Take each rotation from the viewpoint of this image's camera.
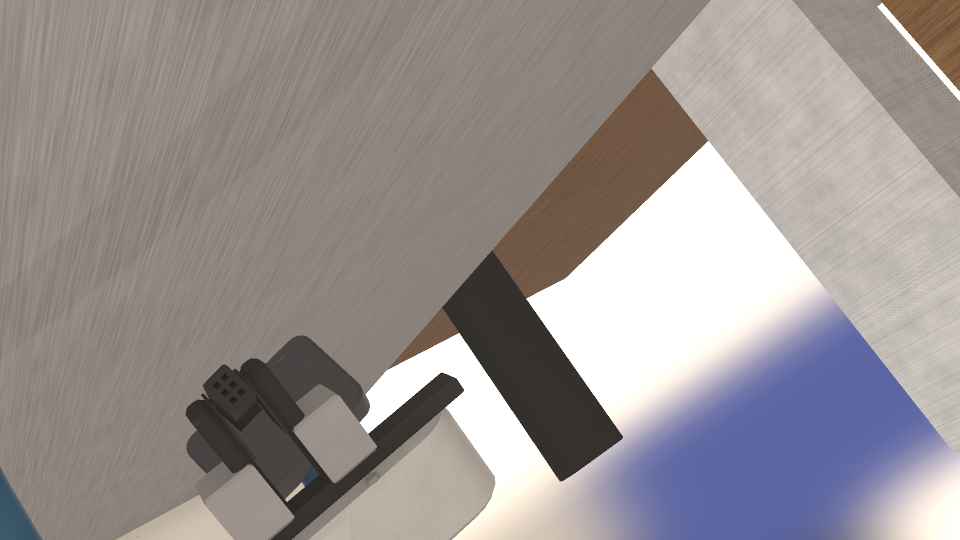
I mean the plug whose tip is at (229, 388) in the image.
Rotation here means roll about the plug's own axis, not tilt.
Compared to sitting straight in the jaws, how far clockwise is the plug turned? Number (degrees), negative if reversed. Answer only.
-8.5
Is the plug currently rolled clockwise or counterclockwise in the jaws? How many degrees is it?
Counterclockwise, 8.5°
